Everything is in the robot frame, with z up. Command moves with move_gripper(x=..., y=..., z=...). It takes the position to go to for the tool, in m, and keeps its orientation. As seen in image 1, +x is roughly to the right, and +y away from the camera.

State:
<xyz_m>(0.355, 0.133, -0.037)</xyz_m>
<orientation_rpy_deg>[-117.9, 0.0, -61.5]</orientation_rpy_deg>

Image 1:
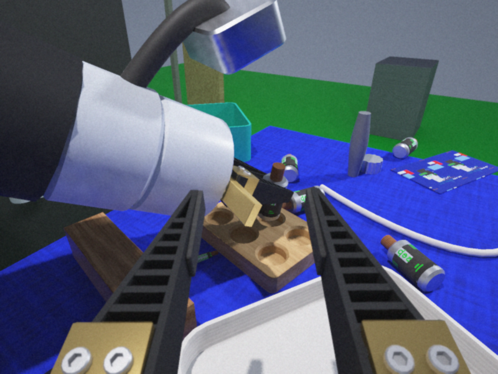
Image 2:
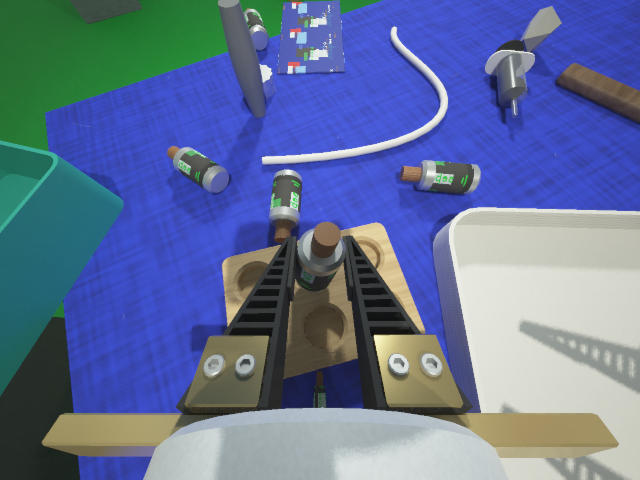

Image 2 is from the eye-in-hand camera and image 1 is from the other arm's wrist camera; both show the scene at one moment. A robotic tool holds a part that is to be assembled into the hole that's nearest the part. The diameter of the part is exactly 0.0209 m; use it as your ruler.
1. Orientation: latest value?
[-117.9, 0.0, -61.5]
